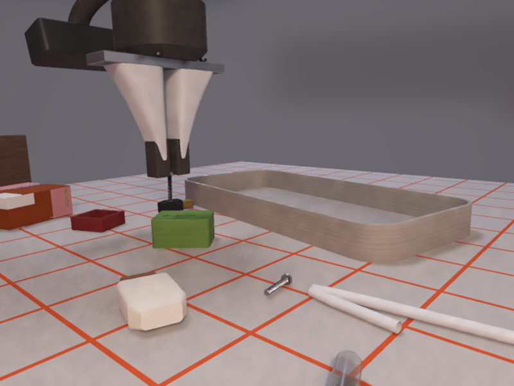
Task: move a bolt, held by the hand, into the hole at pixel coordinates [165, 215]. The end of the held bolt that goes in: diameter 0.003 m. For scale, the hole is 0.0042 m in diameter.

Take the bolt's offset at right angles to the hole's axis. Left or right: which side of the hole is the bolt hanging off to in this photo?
right

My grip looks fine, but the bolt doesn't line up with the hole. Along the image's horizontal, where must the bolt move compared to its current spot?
To the left of it.
